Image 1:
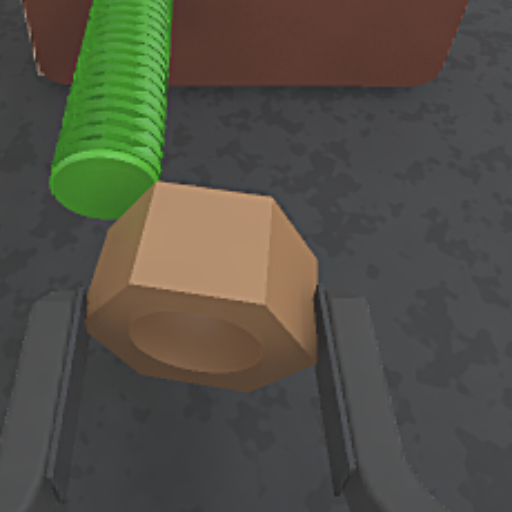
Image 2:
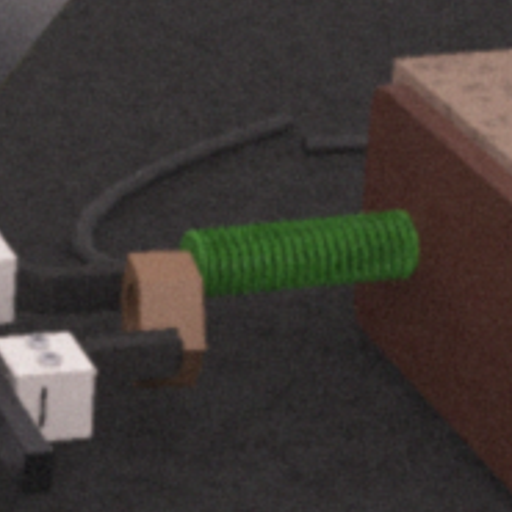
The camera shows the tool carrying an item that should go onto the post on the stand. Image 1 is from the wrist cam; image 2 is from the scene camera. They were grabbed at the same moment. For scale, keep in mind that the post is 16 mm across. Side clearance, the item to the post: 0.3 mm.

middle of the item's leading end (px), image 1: [211, 241]
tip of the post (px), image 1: [104, 190]
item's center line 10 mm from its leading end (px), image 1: [200, 314]
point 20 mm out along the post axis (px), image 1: [81, 343]
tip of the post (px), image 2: [191, 264]
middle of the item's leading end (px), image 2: [193, 318]
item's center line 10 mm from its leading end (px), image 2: [147, 319]
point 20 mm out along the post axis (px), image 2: [105, 273]
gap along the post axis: 4.6 mm
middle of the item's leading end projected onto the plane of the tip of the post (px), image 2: [213, 316]
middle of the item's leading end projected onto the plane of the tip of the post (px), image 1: [211, 212]

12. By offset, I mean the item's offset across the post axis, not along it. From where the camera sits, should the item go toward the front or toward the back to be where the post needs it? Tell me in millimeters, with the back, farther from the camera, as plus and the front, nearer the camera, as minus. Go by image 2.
+10.8 mm

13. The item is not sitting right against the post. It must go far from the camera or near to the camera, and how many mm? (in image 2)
Far from the camera, by 10.8 mm.

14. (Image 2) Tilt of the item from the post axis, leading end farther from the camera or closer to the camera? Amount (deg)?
closer, 8.5°

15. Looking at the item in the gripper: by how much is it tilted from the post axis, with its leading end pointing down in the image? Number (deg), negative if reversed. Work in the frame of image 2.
4.2

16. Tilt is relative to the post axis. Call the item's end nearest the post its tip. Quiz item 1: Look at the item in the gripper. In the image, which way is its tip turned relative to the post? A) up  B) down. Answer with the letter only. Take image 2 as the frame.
B
